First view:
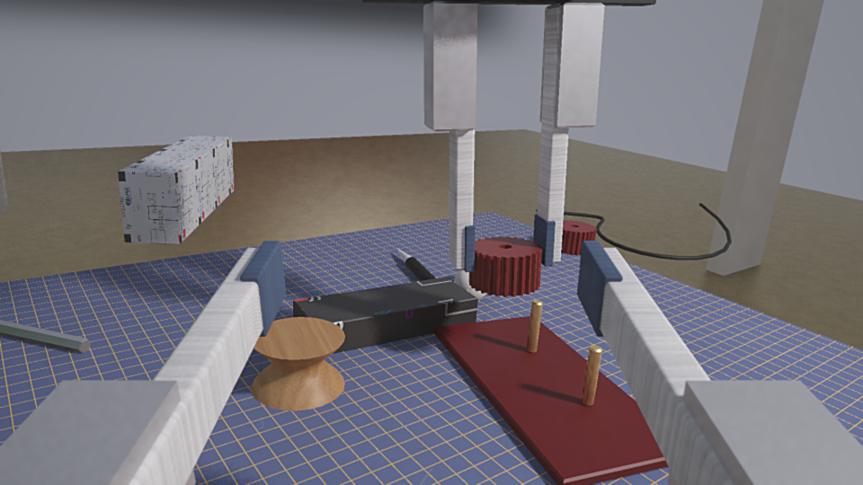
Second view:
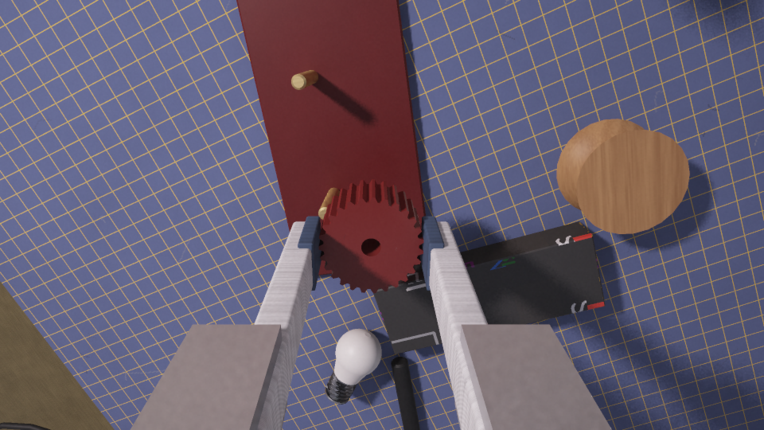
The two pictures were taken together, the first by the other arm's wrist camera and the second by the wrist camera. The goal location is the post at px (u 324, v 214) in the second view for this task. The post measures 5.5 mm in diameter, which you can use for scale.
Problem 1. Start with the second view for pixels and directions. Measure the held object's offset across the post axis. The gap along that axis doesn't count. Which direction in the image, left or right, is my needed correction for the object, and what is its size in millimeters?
Left, 18.1 mm
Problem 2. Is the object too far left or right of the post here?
right
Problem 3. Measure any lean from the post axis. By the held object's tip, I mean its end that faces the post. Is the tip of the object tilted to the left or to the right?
The tip is tilted to the left.
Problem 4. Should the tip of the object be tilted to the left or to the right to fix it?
The tip should be tilted to the right.
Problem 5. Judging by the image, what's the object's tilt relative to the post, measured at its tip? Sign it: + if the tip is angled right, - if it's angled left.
-3.8°
